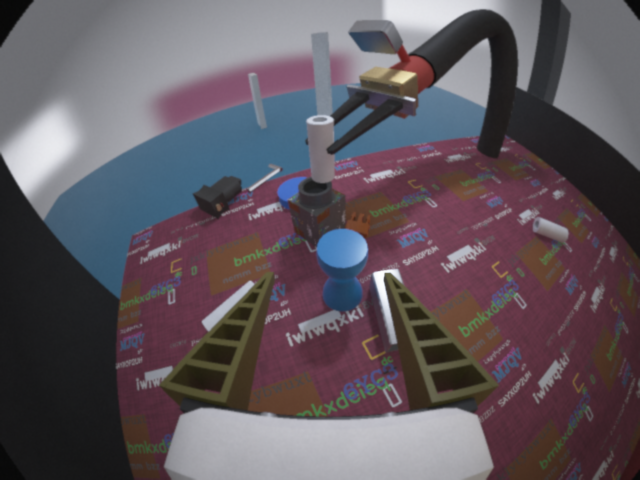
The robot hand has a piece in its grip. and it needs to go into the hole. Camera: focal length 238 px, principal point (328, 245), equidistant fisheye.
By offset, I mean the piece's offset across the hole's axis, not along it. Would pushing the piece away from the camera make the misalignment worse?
Yes
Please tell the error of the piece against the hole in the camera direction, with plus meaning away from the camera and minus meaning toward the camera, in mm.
+9.2 mm
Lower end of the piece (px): (323, 176)
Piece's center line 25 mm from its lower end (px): (322, 157)
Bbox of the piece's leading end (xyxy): [311, 169, 334, 182]
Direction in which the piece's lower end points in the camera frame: [0.03, 0.63, 0.78]
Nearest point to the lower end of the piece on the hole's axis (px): (314, 181)
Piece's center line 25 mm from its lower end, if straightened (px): (321, 157)
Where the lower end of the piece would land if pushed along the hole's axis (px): (323, 179)
